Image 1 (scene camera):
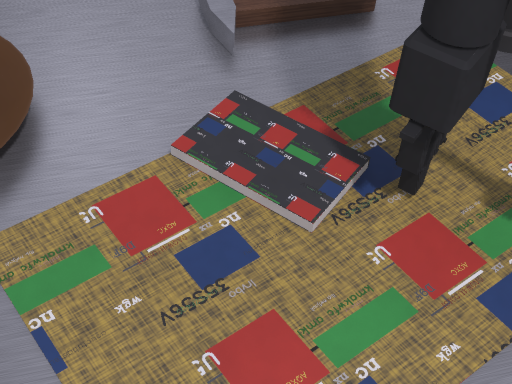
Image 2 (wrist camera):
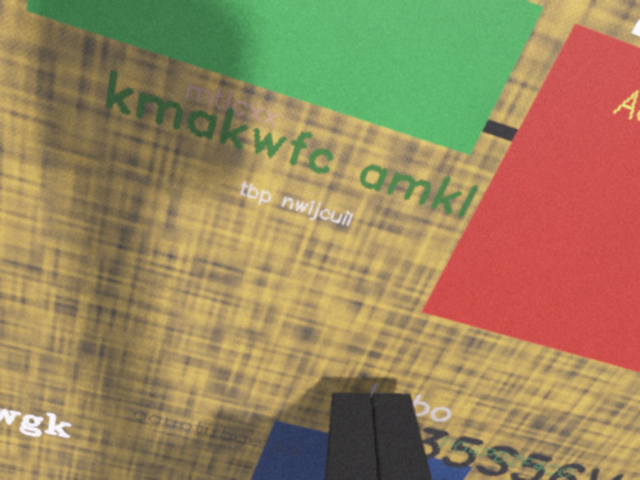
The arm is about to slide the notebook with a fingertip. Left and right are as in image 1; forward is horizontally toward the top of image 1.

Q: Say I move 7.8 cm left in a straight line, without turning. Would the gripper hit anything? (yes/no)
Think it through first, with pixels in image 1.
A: Path of the gripper's tip: (410, 185) to (312, 181)
Height above the table: 0.8 cm to 0.8 cm
After 4.0 cm, a finger hits the notebook at (354, 175).
Answer: yes
